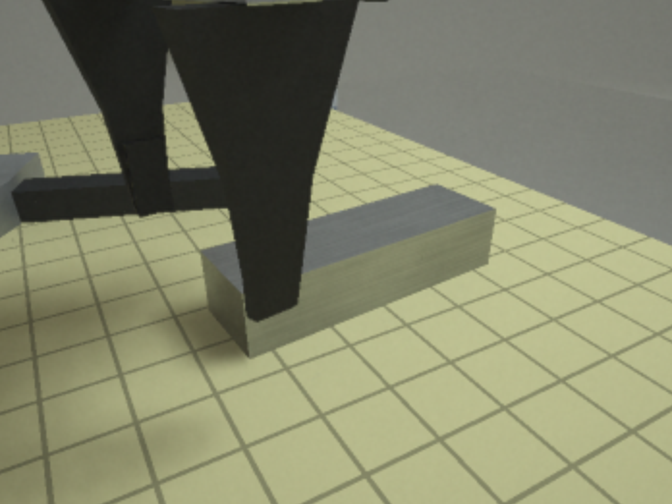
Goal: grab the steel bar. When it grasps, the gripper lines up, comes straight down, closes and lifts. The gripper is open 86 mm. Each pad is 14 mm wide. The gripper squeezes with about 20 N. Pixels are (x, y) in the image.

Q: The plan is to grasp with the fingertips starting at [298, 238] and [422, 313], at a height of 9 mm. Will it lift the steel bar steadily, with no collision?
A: Yes.
